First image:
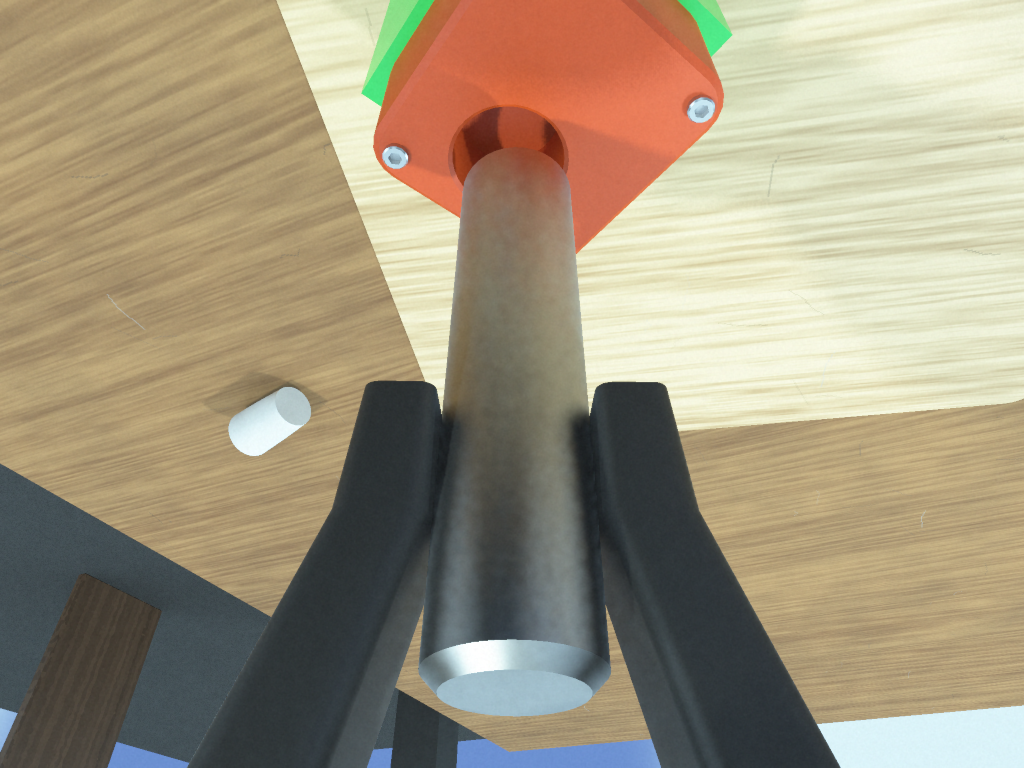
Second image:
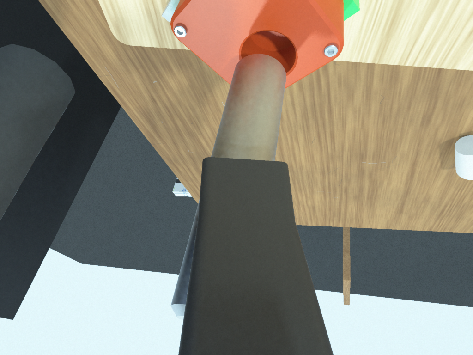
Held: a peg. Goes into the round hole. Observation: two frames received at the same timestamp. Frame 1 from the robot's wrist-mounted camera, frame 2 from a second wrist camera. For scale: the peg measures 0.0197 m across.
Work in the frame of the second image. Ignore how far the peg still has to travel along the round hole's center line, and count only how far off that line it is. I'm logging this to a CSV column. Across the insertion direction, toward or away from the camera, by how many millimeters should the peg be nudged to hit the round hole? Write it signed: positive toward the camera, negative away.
-1.7
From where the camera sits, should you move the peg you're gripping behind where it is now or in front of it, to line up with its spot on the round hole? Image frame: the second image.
Behind
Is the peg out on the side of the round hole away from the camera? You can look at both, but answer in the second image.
No
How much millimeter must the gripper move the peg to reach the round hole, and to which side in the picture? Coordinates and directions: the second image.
1.5 mm to the right
